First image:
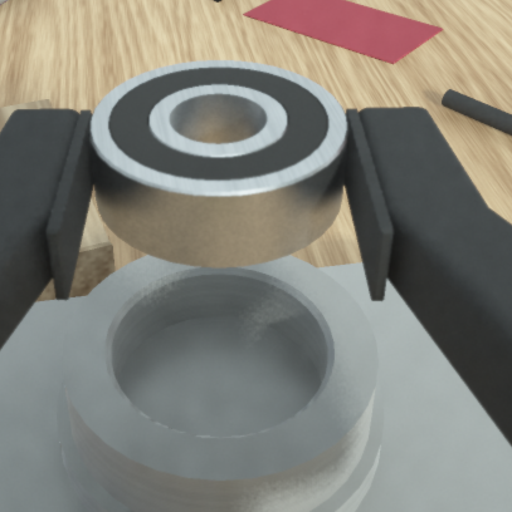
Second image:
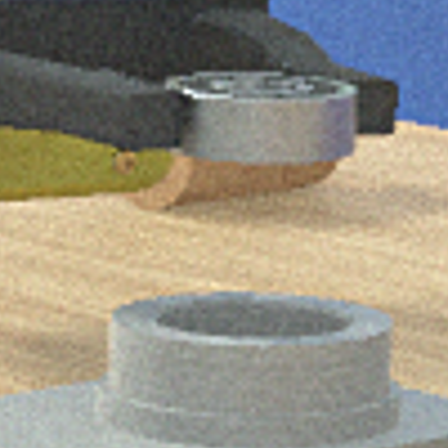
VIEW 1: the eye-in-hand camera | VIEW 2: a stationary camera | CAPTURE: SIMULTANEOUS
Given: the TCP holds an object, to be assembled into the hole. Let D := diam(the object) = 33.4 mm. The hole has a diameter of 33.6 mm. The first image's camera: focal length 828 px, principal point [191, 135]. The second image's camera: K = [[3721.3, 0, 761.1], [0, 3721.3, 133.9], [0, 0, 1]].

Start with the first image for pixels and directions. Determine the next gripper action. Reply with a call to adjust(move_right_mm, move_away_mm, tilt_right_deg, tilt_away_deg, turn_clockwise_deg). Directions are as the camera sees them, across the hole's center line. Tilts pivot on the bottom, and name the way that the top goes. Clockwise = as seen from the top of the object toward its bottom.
adjust(0.0, 0.0, 0, 0, 0)
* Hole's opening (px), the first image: [219, 342]
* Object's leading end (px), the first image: [218, 186]
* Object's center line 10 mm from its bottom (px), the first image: [218, 123]
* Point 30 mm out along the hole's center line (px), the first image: [218, 185]
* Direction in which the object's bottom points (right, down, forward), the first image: [0.02, 0.85, 0.53]
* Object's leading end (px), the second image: [258, 148]
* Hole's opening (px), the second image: [252, 318]
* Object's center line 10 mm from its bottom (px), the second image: [260, 91]
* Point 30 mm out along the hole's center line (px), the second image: [258, 147]
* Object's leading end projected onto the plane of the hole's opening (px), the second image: [252, 318]
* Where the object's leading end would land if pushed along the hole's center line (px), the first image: [219, 342]
